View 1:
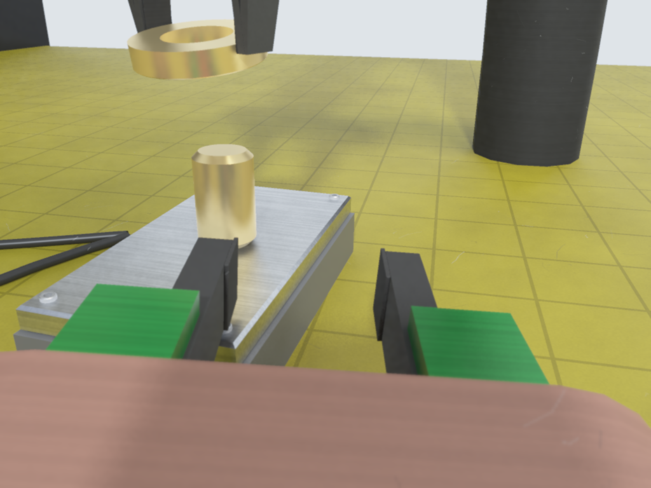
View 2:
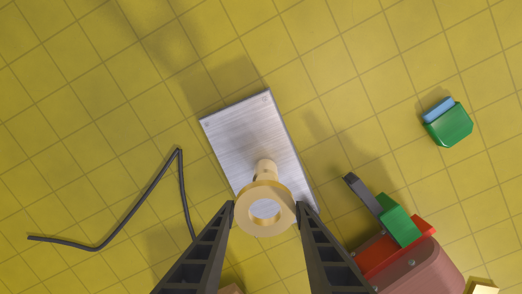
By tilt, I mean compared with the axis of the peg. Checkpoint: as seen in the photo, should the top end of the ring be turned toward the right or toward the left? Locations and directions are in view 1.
right
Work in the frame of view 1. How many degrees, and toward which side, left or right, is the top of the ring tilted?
5 degrees, left
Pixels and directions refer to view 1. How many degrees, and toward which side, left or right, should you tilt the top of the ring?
5 degrees, right
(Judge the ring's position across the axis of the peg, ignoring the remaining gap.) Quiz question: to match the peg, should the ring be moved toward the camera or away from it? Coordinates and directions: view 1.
Away from it
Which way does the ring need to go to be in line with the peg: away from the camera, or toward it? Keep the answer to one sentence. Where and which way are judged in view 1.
It needs to go away from the camera.
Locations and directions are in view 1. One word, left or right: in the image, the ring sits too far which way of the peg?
left
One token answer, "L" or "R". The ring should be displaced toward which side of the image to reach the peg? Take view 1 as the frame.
R
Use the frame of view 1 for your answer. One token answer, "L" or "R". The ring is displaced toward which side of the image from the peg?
L
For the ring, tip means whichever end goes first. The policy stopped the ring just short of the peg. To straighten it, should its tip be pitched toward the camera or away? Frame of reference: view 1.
Its tip should be pitched toward the camera.
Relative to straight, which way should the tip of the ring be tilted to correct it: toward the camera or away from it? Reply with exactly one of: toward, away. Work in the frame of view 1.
toward
